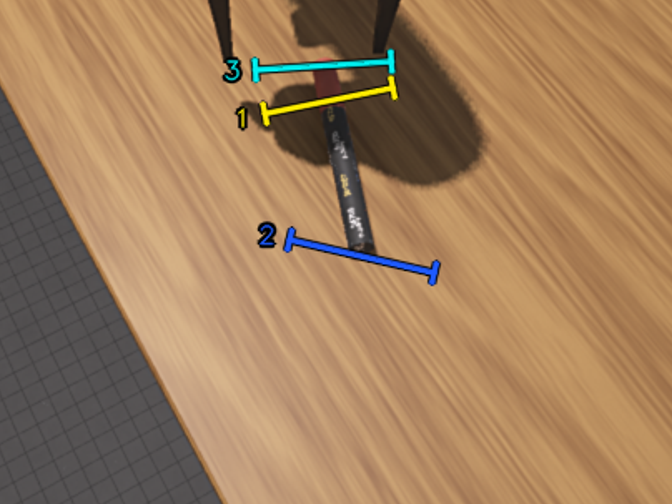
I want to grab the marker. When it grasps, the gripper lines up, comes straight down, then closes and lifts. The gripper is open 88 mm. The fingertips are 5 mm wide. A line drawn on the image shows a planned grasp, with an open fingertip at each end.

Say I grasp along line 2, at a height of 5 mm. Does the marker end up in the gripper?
No
